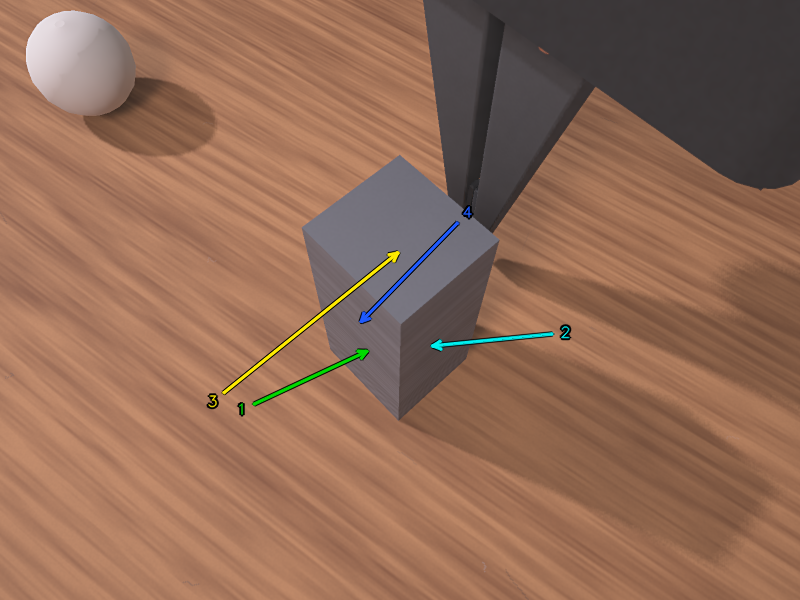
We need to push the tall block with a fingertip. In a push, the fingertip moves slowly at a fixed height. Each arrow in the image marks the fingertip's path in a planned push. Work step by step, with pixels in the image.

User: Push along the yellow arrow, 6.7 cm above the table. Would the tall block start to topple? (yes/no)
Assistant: Center of mass: (398, 305)
Path: (223, 392) to (397, 252)
The push is 6.7 cm up, and the edge of the base is 1.6 cm past the center of mass.
Tipping takes table friction over about 0.2, and most tables have more.
Answer: yes
